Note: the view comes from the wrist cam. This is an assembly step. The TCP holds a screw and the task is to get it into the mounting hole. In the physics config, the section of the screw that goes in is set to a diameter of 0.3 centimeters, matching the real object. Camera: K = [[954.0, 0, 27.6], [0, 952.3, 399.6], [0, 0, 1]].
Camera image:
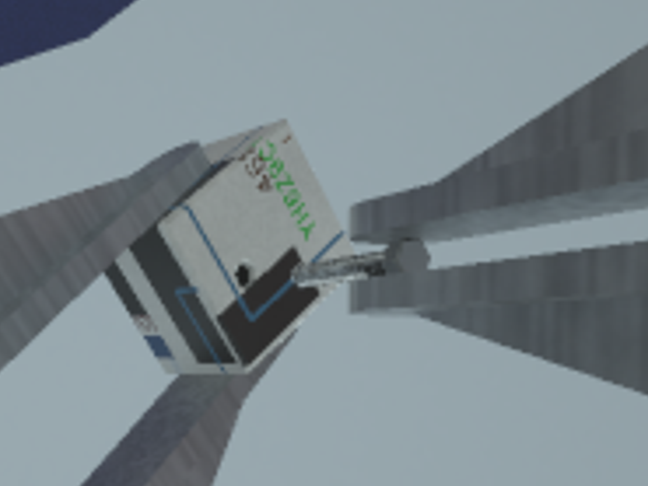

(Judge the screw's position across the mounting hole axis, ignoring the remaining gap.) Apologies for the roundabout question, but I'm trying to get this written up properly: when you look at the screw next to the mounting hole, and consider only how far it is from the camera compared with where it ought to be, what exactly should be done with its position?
Move it closer to the camera
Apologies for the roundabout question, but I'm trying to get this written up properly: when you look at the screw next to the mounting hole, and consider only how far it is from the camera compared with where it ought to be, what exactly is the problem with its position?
It's too far from the camera
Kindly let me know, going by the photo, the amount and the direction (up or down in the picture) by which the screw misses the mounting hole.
Down, 1.0 mm
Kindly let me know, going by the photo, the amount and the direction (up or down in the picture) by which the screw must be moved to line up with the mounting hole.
Up, 1.0 mm
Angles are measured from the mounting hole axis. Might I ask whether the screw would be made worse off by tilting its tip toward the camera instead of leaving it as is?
No
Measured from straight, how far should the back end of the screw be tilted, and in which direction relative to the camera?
4°, away from the camera
